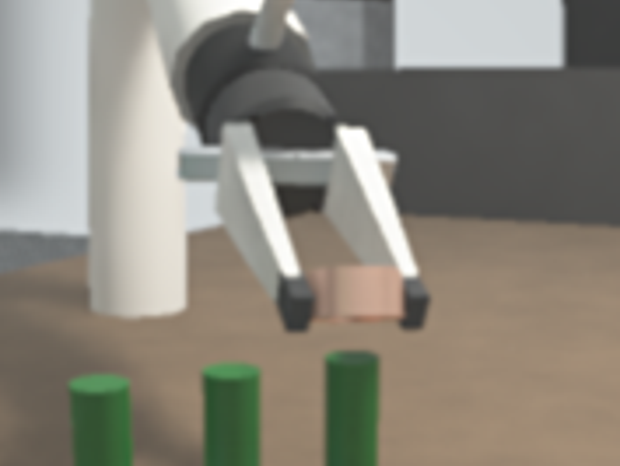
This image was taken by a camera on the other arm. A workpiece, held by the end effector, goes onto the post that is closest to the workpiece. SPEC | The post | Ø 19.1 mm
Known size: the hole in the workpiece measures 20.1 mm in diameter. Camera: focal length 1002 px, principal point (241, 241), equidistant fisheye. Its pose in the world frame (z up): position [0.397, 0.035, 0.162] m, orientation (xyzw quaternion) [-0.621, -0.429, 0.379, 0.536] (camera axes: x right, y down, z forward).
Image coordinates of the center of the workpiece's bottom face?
(355, 319)
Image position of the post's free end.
(352, 356)
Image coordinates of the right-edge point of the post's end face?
(380, 356)
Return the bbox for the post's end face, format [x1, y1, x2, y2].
[324, 349, 380, 363]
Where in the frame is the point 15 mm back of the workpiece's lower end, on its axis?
(354, 275)
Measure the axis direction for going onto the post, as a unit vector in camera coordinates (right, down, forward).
[0.01, 0.99, 0.14]
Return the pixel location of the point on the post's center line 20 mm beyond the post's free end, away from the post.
(353, 298)
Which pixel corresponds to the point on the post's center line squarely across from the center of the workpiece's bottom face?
(353, 318)
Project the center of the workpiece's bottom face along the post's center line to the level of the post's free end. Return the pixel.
(355, 358)
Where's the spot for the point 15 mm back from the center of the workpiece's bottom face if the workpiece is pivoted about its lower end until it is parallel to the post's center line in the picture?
(356, 275)
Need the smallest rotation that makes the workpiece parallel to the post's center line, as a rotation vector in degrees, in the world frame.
[5, 16, 0]
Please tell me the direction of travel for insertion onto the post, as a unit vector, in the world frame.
[0.00, 0.00, -1.00]
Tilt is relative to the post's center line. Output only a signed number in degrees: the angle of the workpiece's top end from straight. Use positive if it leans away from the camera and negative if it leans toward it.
16
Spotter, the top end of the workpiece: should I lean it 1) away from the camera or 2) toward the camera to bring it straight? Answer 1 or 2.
2
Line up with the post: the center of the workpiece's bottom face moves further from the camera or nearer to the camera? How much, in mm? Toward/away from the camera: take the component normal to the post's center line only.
Can't tell exactly from this view: somewhere between 0 mm and 19 mm further. I'd look again from closer, or from another side.
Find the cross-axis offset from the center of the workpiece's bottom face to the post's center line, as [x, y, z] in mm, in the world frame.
[-2.3, 0.2, 0.0]
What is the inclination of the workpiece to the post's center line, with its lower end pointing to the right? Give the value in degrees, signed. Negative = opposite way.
+2
